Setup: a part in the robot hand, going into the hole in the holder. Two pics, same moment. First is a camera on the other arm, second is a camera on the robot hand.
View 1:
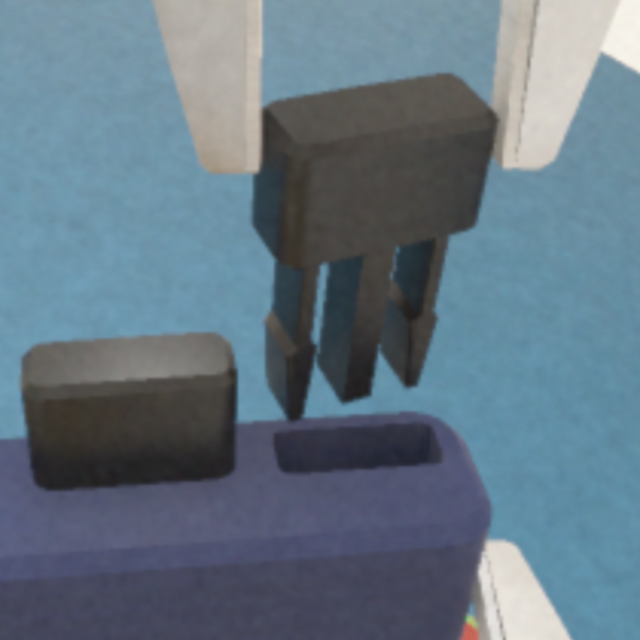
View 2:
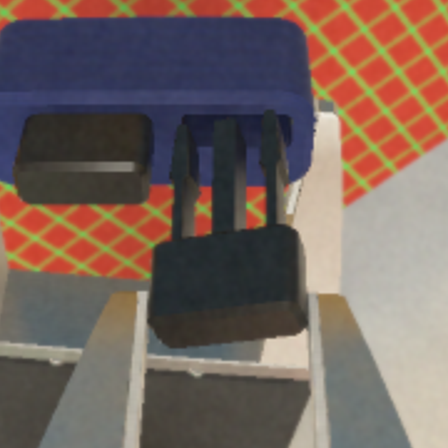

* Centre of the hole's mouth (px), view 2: [237, 131]
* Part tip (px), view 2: [230, 129]
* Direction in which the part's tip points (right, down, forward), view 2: [0.02, -0.85, 0.53]
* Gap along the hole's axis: 5 mm
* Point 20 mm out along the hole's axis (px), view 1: [374, 295]
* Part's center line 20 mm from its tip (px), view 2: [228, 233]
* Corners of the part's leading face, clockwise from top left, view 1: [265, 381], [392, 347], [419, 385], [289, 422]
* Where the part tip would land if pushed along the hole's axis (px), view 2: [230, 109]
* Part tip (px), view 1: [342, 383]
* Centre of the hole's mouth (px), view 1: [358, 447]

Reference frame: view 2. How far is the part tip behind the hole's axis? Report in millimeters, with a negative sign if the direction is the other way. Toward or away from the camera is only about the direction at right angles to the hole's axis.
-5

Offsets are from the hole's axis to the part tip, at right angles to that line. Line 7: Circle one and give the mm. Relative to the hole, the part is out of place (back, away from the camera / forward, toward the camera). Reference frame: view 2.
Forward, toward the camera, 5 mm
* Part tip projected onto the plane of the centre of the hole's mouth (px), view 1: [339, 420]
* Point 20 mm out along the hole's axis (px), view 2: [237, 216]
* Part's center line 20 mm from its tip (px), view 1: [362, 244]

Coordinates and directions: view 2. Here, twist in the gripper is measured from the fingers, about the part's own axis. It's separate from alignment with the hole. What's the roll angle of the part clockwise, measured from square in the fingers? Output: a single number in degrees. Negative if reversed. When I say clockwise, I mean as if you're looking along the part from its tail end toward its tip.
-16
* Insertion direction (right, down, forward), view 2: [0.02, -0.75, 0.66]

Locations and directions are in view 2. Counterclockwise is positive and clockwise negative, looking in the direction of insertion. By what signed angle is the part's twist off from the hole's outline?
+16°

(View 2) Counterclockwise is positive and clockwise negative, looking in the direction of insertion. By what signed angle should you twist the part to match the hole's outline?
-16°

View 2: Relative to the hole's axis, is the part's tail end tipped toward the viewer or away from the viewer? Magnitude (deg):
9° away

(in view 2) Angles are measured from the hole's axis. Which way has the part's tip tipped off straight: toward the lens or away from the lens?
Toward the lens, by 9°.
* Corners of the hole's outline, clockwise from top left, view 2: [180, 113], [293, 115], [291, 148], [182, 147]

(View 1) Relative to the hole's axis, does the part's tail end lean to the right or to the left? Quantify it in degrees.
2° right

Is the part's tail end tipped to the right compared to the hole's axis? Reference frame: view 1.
Yes
